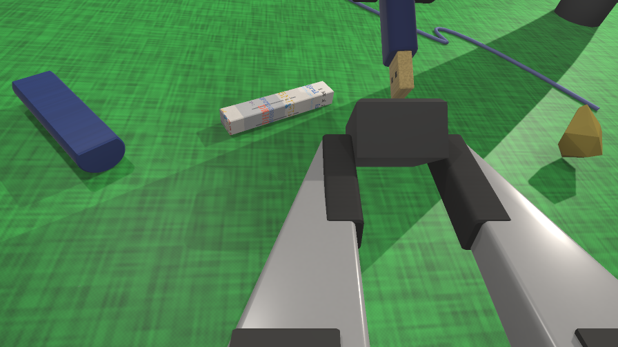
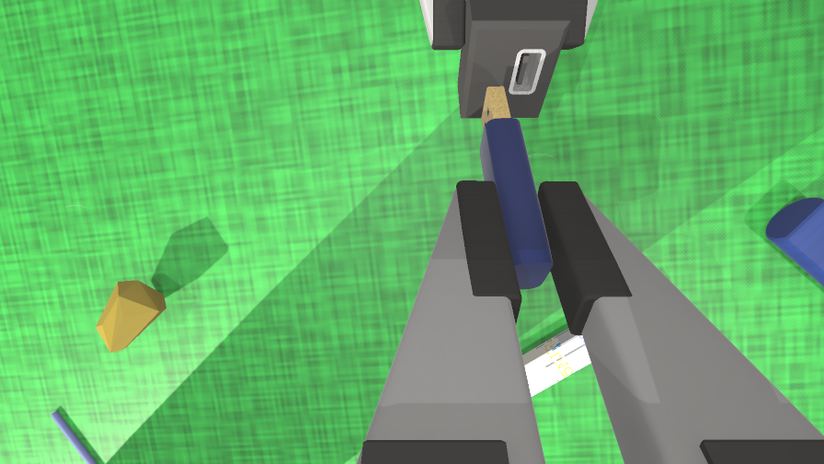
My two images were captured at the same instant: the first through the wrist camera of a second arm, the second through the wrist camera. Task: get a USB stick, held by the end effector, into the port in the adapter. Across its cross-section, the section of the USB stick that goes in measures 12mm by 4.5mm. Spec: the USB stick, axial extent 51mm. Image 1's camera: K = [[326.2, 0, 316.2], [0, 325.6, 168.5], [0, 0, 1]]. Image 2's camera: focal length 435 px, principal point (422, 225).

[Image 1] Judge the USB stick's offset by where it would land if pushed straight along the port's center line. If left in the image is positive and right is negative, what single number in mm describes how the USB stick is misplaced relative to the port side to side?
-8 mm
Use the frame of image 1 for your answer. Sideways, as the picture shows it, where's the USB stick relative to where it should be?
Too far right
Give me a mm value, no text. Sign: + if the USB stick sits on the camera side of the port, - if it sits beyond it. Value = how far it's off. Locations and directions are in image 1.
-6
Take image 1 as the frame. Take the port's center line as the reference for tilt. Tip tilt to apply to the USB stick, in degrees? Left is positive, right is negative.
+3°
